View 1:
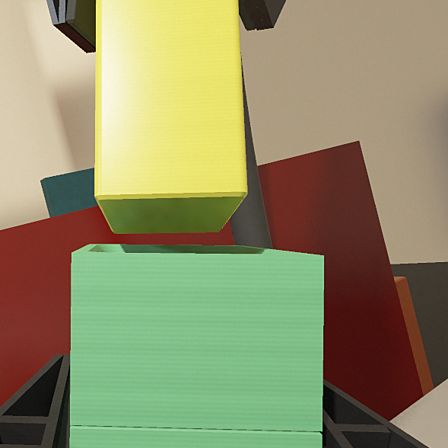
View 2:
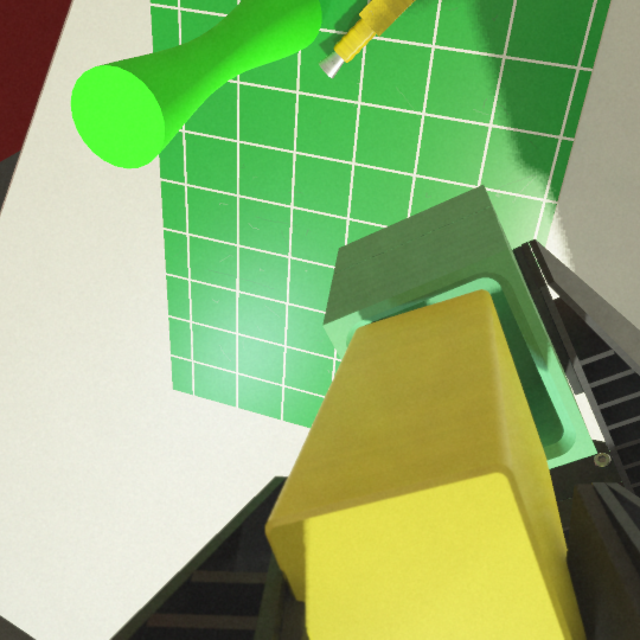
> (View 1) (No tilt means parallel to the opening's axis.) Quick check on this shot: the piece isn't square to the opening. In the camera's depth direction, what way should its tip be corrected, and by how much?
Away from the camera, 10°

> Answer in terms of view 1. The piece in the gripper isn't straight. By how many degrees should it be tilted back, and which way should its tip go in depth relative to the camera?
10°, tip away from the camera

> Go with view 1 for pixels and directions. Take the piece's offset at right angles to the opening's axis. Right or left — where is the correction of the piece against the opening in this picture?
Right

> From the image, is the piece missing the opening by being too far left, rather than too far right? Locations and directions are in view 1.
Yes

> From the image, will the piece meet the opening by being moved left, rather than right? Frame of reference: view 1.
No

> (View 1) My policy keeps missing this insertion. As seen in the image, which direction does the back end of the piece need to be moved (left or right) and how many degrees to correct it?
Right, 2 degrees

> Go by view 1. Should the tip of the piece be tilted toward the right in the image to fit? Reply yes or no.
no

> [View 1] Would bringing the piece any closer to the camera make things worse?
No

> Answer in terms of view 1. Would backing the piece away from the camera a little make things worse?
Yes
